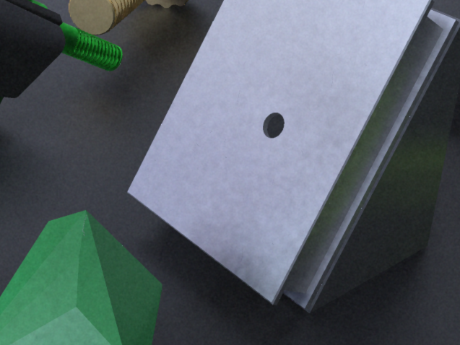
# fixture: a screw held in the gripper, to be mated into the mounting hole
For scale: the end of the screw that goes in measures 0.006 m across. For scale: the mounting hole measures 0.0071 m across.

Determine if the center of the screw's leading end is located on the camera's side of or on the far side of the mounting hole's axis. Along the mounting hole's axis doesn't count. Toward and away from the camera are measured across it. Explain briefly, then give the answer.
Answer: Leading end at (113, 58), mounting hole at (273, 125)
Gap along the axis ≈ 54.3 mm
Pushed straight in, it lands at (264, 121)
Its miss has a component of 9.6 px away from the camera
Scale that way ≈ 2.87 px/mm
Offset = 9.6 / 2.87 = 3.3 mm
Answer: Far side
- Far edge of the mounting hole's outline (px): (264, 121)
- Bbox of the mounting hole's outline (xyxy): [262, 112, 284, 138]
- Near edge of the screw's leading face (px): (121, 62)
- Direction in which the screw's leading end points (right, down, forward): [0.54, 0.22, 0.81]
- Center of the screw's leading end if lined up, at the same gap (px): (122, 63)
